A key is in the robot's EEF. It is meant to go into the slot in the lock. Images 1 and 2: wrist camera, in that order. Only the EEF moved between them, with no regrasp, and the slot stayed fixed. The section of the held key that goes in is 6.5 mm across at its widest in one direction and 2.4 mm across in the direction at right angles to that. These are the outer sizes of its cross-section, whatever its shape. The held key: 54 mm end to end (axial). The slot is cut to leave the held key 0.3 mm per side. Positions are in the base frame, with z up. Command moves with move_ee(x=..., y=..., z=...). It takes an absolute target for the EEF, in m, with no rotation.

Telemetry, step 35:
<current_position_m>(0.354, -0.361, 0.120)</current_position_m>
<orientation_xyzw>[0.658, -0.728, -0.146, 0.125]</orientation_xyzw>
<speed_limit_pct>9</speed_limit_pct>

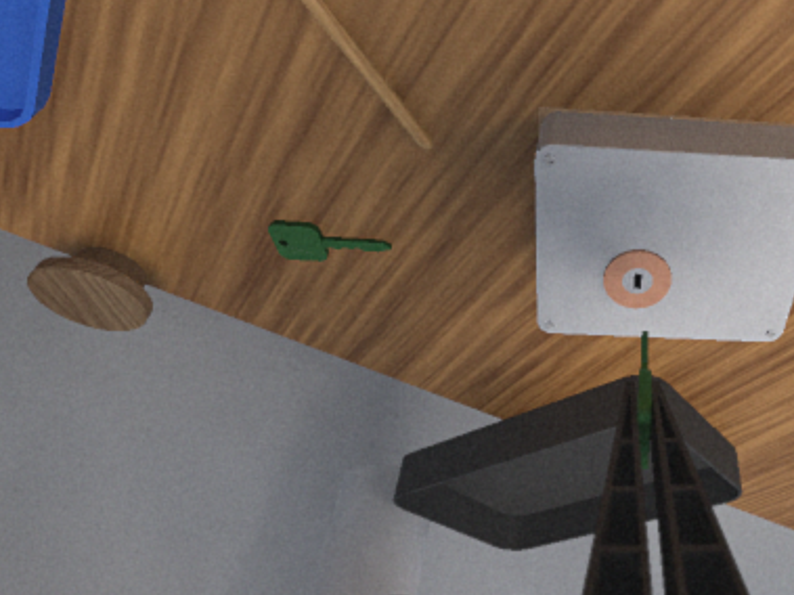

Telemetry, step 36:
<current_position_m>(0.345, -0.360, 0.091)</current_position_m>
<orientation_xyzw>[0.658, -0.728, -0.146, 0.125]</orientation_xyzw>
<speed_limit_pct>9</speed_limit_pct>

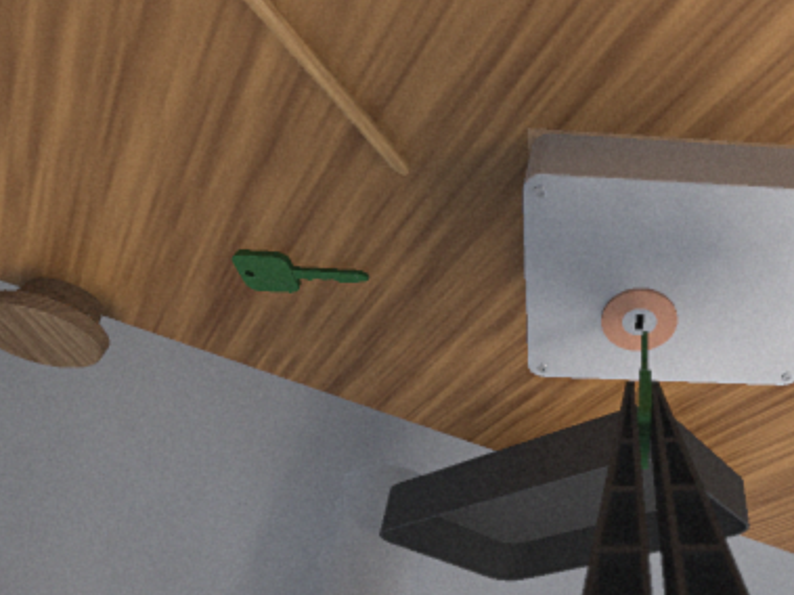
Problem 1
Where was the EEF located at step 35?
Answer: (0.354, -0.361, 0.120)
